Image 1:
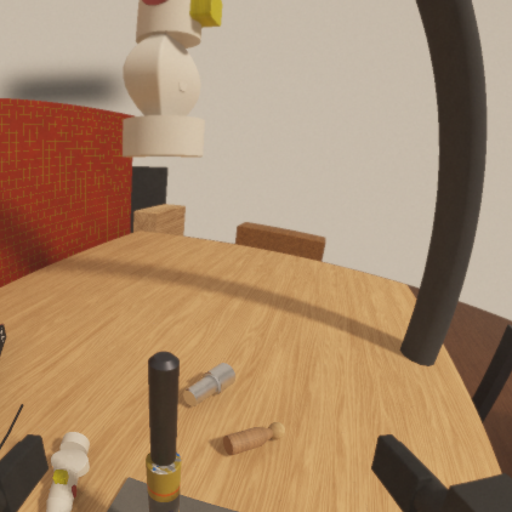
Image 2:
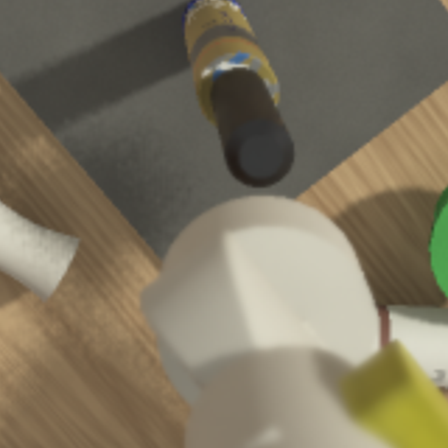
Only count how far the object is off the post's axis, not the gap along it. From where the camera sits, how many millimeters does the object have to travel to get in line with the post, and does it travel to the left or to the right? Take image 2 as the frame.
5.1 mm, to the right

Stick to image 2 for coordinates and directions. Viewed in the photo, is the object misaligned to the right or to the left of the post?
Left

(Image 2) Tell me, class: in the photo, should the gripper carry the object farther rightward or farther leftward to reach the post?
It should carry it farther rightward.

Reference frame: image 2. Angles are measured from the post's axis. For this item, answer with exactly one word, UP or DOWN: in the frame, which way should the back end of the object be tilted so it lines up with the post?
UP
